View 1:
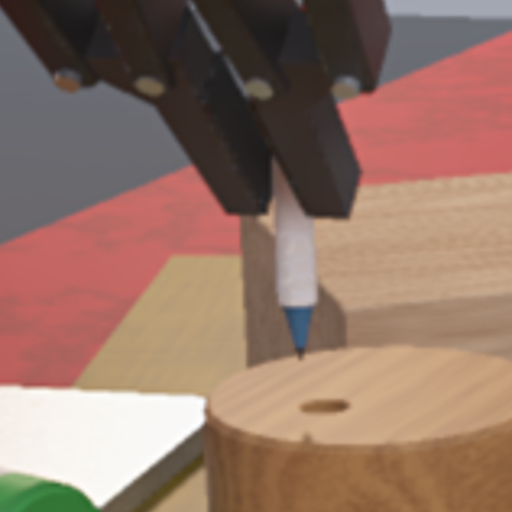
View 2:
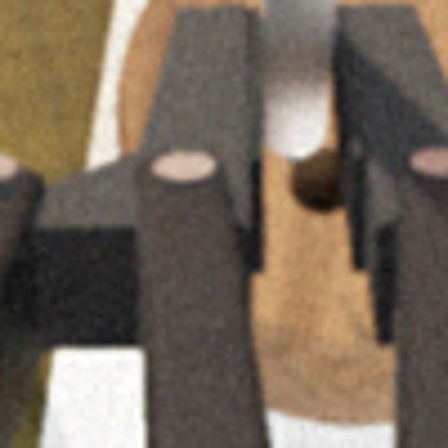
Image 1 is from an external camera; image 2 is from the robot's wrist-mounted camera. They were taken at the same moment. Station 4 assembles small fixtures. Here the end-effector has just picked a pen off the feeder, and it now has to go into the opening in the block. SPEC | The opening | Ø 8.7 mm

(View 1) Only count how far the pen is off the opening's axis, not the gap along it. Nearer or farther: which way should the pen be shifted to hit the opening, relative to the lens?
Nearer

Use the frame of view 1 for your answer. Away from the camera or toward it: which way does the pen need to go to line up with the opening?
toward

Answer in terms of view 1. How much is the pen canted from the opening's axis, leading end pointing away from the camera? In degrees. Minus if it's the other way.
0
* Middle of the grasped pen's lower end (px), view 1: (300, 360)
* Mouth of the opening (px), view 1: (325, 406)
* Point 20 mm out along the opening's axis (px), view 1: (320, 301)
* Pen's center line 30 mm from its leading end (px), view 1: (293, 201)
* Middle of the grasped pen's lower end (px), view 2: (291, 160)
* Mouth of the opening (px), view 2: (323, 180)
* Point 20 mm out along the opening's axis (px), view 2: (329, 123)
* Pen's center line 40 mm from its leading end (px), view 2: (297, 25)
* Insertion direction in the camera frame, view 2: [0.02, 0.45, 0.89]
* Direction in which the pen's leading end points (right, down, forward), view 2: [0.02, 0.45, 0.89]
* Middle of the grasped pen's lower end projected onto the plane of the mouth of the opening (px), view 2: (290, 183)
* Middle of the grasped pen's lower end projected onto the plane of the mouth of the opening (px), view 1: (303, 405)
